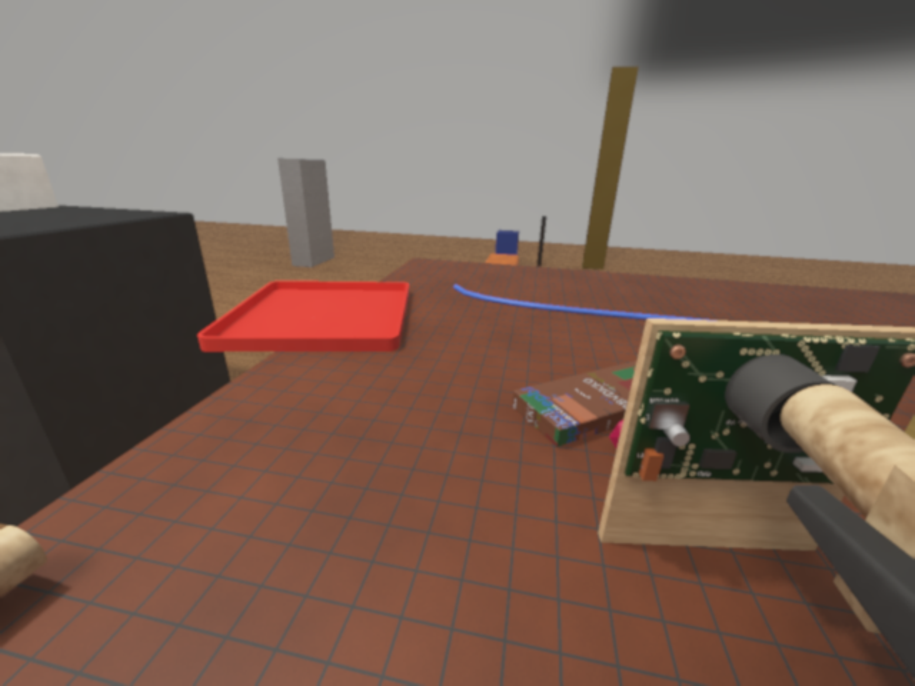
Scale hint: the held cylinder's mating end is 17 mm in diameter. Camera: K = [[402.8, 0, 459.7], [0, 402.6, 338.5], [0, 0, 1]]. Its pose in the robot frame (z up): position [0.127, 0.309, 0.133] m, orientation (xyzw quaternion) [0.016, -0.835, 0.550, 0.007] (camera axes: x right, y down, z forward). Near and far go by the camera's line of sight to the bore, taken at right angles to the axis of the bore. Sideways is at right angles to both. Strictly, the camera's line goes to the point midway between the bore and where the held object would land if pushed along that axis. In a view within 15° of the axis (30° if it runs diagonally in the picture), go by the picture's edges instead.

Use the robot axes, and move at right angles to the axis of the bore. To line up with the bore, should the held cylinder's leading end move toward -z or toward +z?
-z

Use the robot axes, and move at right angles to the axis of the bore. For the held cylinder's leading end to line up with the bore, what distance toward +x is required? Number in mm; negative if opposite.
-0.2

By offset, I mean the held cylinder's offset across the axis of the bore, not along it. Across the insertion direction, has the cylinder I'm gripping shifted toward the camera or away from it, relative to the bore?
It has shifted toward the camera.

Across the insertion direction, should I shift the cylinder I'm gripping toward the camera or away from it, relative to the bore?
I should shift it away from the camera.

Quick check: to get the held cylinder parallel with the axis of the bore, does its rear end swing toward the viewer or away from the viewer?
away

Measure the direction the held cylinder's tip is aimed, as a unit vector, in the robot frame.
[-0.18, -0.98, 0.00]

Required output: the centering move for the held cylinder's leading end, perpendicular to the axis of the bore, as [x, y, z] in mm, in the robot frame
[-0.2, 0.0, -3.7]
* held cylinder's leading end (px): [819, 413]
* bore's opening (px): [805, 418]
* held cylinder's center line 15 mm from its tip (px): [859, 450]
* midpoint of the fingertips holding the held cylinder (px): [893, 492]
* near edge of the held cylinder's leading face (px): [794, 395]
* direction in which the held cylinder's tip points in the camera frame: [0.20, -0.39, 0.90]
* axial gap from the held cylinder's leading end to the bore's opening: 3.2 mm
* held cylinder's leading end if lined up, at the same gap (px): [814, 425]
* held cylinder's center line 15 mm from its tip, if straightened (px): [872, 451]
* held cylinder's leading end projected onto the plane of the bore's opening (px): [809, 407]
